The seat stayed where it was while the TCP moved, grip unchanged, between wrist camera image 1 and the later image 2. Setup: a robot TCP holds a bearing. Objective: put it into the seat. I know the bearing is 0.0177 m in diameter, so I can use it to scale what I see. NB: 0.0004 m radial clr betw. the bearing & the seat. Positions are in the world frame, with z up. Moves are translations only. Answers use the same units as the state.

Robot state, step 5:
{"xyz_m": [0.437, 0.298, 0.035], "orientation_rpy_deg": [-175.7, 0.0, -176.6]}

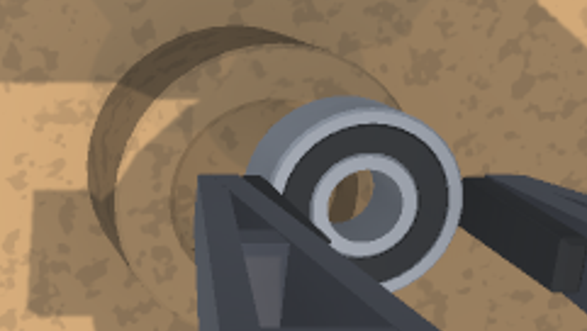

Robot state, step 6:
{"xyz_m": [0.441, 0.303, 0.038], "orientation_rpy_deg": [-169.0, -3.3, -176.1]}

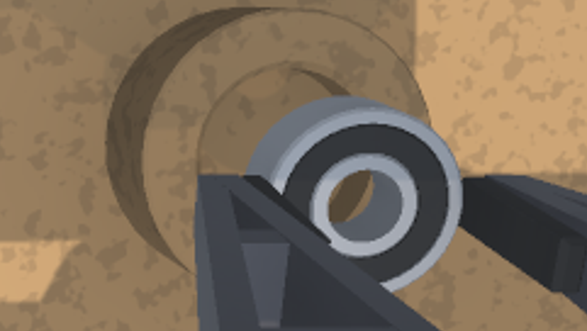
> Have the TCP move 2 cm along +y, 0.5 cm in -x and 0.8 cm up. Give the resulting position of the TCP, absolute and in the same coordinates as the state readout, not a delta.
[0.436, 0.323, 0.046]

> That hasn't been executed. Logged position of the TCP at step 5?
[0.437, 0.298, 0.035]
